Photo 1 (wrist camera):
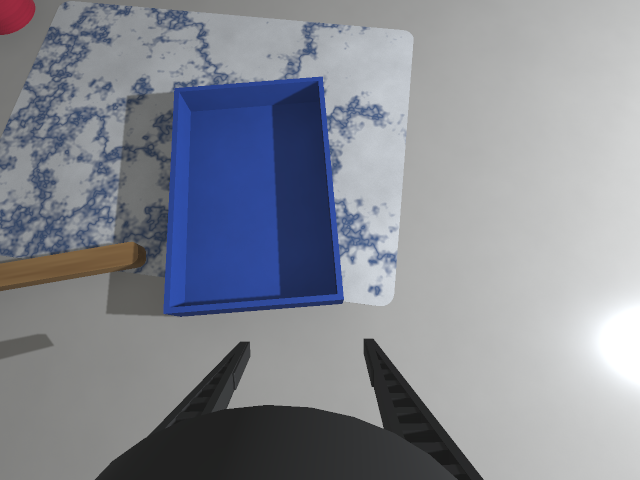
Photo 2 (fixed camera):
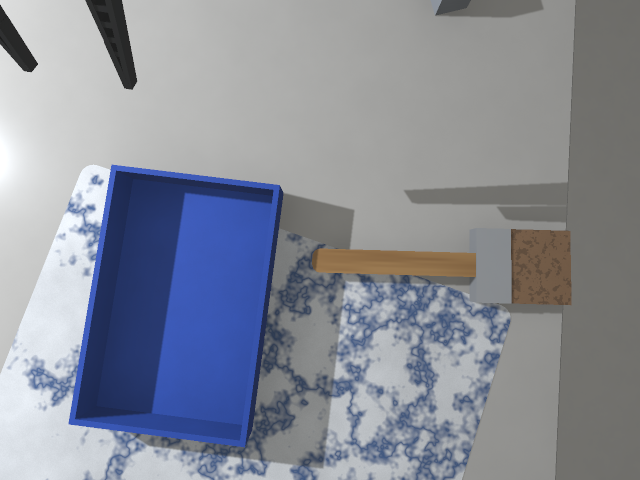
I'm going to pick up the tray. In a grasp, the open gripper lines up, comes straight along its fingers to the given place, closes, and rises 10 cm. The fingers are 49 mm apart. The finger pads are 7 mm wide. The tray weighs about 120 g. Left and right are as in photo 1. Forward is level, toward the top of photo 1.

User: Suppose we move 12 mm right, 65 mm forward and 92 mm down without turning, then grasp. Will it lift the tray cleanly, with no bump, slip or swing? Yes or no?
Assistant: Yes
